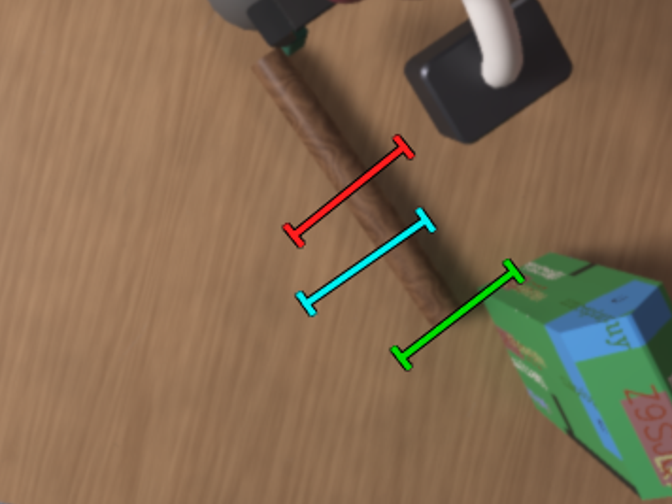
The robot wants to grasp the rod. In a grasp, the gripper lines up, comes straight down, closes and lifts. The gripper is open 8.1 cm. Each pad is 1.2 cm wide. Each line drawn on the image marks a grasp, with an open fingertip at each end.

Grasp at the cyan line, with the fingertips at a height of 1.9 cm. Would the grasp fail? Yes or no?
Yes
